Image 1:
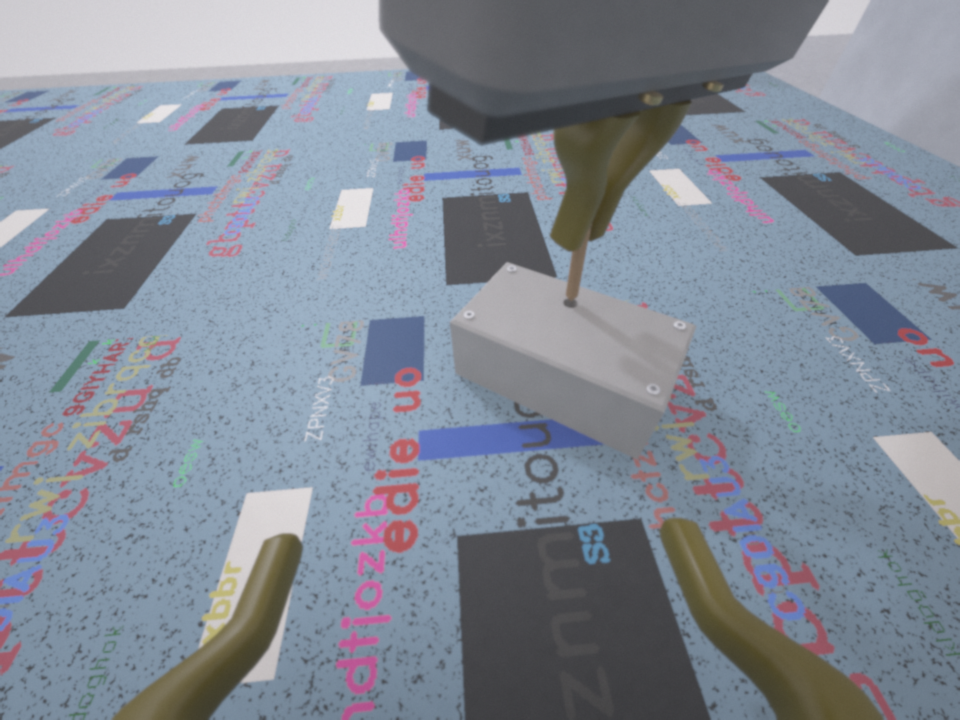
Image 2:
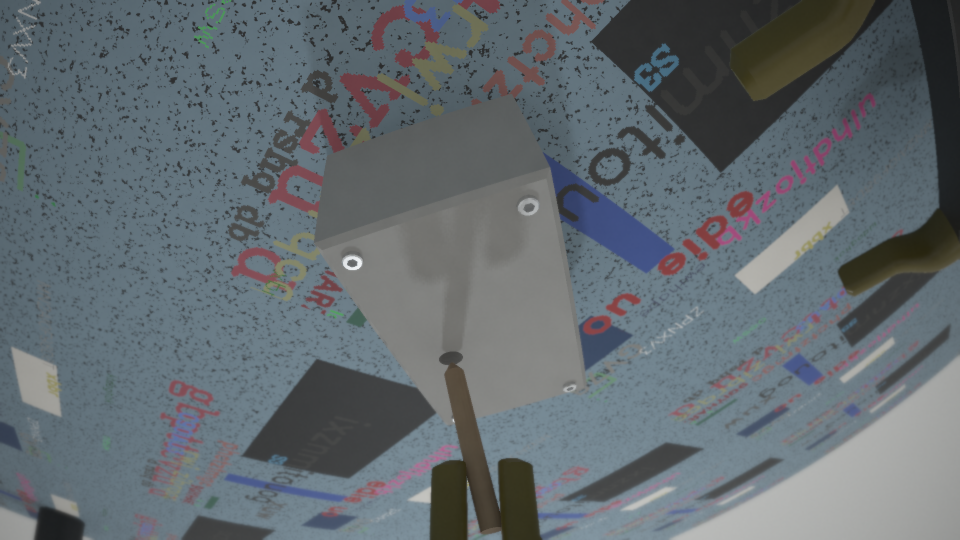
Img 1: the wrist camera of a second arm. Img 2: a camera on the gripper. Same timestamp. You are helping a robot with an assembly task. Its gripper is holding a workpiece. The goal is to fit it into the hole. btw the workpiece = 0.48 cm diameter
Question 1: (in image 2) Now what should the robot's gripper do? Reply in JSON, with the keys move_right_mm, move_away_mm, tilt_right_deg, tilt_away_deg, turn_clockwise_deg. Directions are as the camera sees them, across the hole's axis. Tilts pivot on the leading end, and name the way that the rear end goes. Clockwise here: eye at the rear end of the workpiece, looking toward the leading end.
{"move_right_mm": 0.0, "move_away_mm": -0.1, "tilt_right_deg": -3, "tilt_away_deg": 1, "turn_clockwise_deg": 0}
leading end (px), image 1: (570, 300)
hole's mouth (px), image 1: (570, 303)
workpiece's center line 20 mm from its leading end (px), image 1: (578, 257)
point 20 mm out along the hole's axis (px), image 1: (578, 259)
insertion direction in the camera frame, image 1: [0.03, 0.66, 0.75]
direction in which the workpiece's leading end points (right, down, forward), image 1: [0.05, 0.62, 0.78]
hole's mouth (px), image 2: (451, 358)
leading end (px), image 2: (451, 363)
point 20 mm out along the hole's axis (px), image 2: (462, 432)
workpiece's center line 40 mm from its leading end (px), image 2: (490, 521)
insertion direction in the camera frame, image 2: [-0.16, -0.70, 0.69]
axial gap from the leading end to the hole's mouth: 1.5 mm
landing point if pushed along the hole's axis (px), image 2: (451, 358)
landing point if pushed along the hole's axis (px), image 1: (570, 302)
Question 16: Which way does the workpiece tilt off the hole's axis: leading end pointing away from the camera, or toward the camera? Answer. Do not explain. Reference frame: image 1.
away
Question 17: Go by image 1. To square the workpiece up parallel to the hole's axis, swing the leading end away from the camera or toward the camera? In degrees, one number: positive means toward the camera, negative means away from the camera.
3
